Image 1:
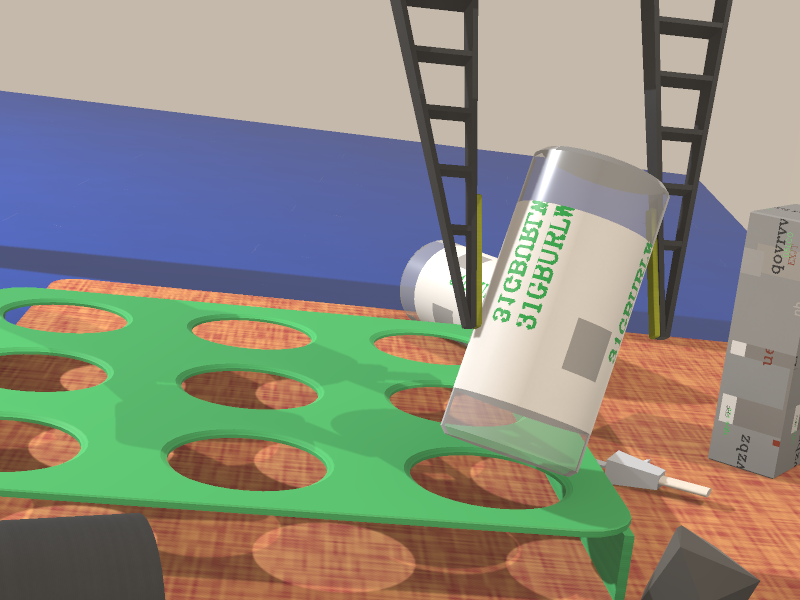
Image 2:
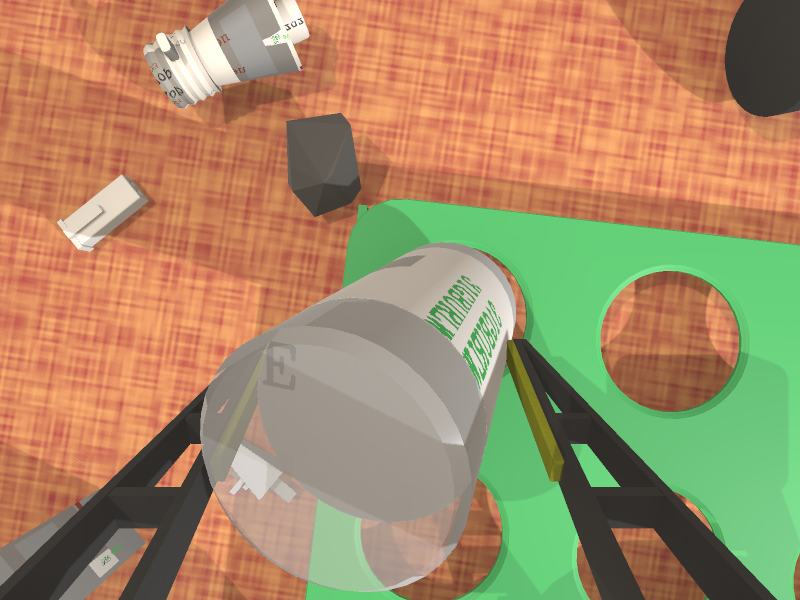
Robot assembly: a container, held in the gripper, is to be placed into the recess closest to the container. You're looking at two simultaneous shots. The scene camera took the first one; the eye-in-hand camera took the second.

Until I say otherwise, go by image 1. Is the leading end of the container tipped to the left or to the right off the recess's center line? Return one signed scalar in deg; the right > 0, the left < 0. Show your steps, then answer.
Leading end at (506, 455)
50 mm back along its center line: (559, 300)
If it were straight, that would be at (528, 295)
The difference has a component of 31.8 px to the right
At about 3.34 px/mm, that's 31.8 / 3.34 = 9.5 mm
Its rear end leans asin(9.5 / 50) = 11° that way, so its leading end points to the left
Answer: -11
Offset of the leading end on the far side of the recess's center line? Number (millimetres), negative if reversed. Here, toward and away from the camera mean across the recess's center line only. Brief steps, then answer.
Leading end at (506, 455), recess at (488, 476)
Gap along the axis ≈ 7.9 mm
Pushed straight in, it lands at (503, 479)
Its miss has a component of 0.9 px nearer to the camera
Scale that way ≈ 1.12 px/mm
Offset = 0.9 / 1.12 = 0.8 mm
Answer: -0.8
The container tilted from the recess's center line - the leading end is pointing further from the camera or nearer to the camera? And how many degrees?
Nearer, 20°
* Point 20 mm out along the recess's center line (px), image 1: (496, 414)
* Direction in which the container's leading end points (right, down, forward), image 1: [-0.33, 0.94, -0.10]
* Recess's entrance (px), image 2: (456, 316)
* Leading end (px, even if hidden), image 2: (446, 309)
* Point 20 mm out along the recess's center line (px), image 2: (464, 316)
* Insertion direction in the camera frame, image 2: [0.00, 0.02, 1.00]
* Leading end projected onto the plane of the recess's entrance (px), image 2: (444, 309)
